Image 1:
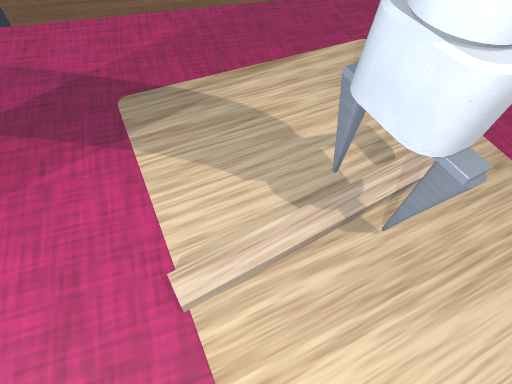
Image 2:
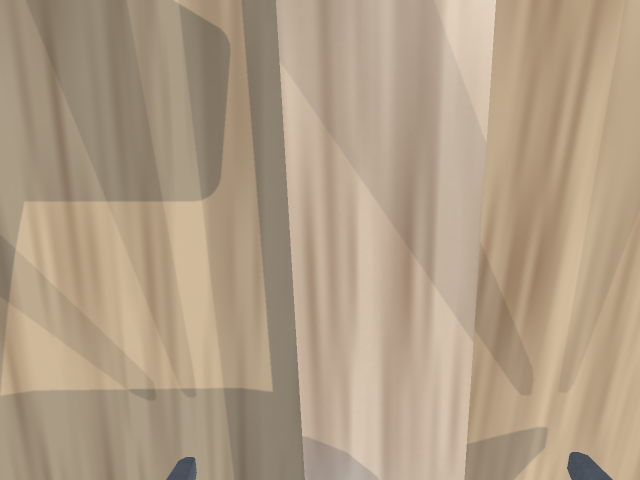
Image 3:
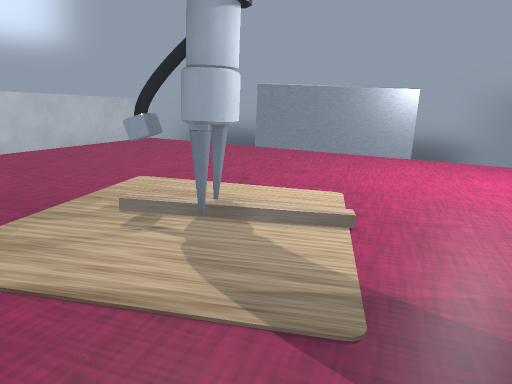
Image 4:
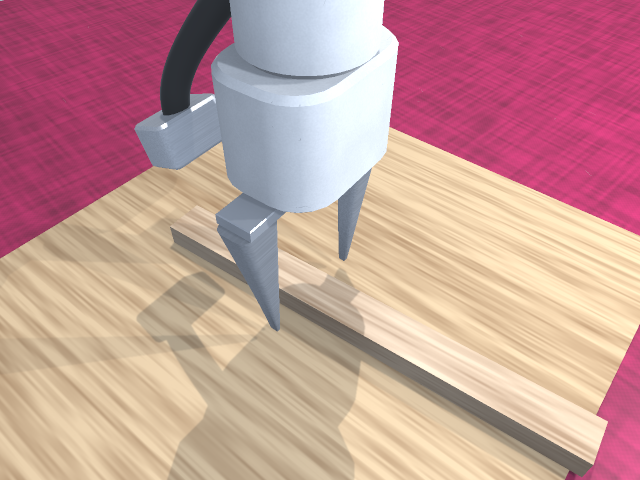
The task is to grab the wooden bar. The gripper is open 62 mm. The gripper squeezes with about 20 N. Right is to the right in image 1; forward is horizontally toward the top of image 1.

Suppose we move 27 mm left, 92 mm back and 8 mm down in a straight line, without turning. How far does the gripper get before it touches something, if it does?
About 28 mm
